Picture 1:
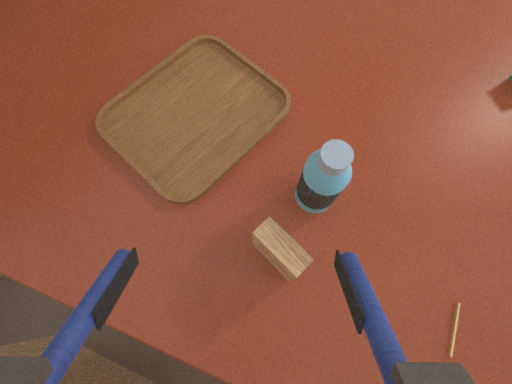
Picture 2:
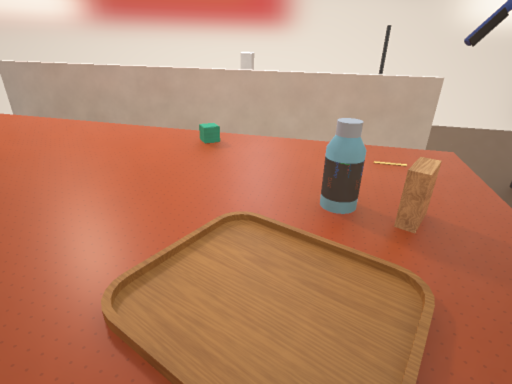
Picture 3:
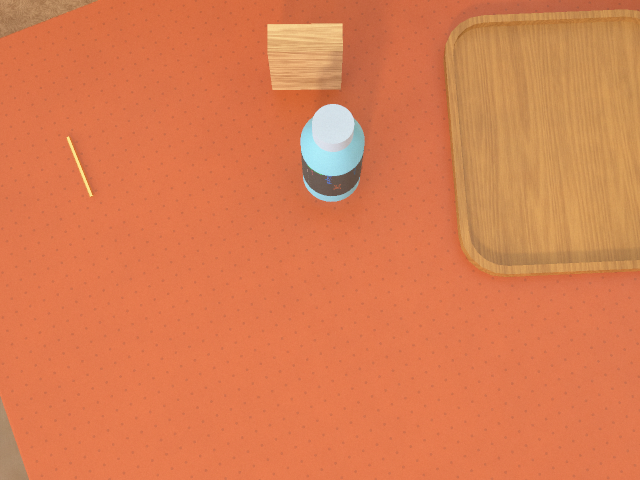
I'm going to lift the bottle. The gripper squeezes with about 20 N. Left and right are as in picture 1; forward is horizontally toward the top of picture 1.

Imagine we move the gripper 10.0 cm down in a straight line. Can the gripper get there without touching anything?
Yes
